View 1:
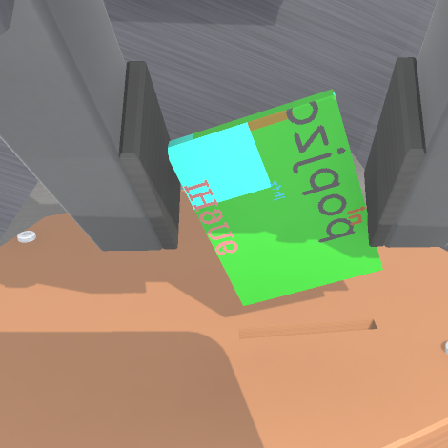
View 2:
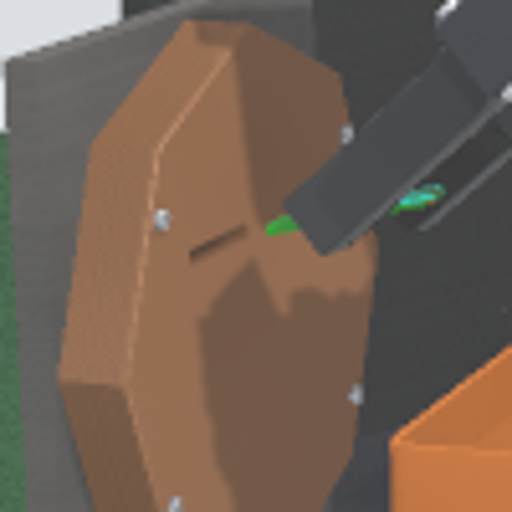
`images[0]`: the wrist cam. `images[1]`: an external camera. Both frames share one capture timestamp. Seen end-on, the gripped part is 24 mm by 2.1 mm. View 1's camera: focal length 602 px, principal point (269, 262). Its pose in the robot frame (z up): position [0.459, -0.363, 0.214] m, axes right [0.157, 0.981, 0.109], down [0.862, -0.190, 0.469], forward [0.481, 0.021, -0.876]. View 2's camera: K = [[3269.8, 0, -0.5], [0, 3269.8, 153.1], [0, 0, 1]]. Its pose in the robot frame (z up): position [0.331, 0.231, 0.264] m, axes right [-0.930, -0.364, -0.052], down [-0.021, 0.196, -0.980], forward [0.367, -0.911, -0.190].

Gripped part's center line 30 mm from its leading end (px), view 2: (428, 195)
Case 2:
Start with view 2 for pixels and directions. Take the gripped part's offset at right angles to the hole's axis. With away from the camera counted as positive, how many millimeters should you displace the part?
0.7 mm
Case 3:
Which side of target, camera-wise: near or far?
Near.
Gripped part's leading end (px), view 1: (311, 284)
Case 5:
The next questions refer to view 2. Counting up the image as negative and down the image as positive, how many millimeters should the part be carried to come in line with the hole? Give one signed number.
+4.3 mm
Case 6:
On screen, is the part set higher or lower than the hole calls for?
higher
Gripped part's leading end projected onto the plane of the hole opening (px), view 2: (218, 222)
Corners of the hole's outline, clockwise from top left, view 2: (189, 250), (246, 222), (247, 238), (190, 267)
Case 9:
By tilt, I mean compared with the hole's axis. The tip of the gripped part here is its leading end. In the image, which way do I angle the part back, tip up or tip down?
Tip up
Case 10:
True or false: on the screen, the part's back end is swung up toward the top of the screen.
True
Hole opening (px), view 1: (307, 328)
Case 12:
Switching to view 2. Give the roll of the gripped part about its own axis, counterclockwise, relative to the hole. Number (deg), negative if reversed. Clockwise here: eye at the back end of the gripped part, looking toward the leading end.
-6
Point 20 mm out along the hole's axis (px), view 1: (309, 229)
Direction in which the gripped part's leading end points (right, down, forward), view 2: [-0.96, 0.19, 0.22]
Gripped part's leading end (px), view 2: (274, 225)
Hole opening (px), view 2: (219, 244)
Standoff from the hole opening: 11.8 mm
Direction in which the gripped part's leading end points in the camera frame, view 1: [0.31, 0.71, 0.63]
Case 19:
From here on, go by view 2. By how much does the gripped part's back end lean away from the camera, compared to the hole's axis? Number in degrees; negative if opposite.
16
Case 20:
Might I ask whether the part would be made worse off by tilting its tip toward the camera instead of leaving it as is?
Yes
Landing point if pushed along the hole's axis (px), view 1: (310, 342)
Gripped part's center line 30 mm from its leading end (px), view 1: (252, 132)
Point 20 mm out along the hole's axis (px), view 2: (313, 251)
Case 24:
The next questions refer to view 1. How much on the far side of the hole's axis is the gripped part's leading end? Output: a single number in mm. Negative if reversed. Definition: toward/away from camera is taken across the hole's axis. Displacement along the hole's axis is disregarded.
-4.3
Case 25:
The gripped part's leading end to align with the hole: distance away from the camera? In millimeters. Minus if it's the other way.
4.3
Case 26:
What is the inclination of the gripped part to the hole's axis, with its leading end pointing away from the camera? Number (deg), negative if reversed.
14
